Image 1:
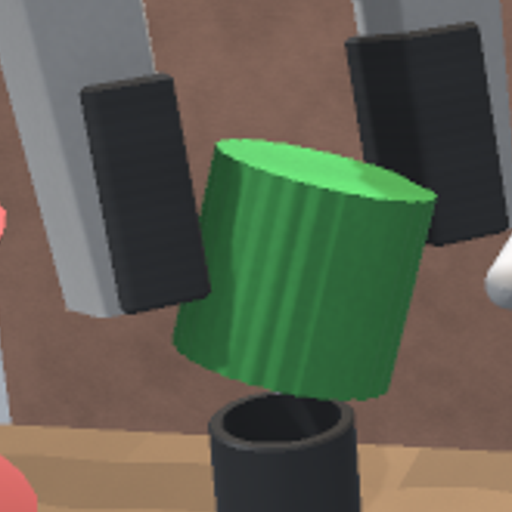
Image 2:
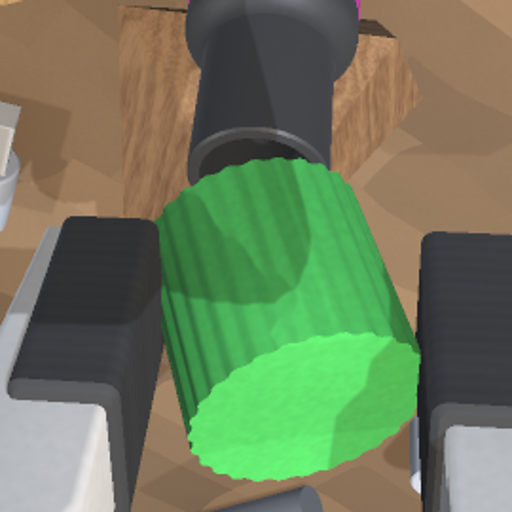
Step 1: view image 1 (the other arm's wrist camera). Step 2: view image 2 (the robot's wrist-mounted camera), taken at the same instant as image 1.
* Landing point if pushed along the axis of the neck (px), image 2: (257, 185)

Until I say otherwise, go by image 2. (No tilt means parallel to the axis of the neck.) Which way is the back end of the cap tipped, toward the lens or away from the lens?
Toward the lens
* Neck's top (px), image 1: (281, 417)
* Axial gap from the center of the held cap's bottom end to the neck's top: 5.7 mm

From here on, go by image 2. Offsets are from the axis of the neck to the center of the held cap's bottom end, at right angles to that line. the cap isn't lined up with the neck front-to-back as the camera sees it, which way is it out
back, away from the camera

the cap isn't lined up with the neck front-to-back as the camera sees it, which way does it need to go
forward, toward the camera
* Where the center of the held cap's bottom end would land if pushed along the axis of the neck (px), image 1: (286, 421)
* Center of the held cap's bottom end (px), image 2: (252, 235)
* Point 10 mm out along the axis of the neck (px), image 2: (249, 267)
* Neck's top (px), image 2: (257, 178)
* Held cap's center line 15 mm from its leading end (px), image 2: (299, 378)
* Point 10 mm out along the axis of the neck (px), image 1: (273, 315)

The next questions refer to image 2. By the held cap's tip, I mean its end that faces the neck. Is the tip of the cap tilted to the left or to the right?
The tip is tilted to the left.

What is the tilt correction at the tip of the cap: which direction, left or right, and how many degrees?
Right, 19°
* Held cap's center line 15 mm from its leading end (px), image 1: (319, 202)
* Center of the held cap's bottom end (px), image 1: (281, 363)

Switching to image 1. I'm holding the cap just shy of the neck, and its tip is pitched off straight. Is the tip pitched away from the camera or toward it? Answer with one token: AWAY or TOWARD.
TOWARD

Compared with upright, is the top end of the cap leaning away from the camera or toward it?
away
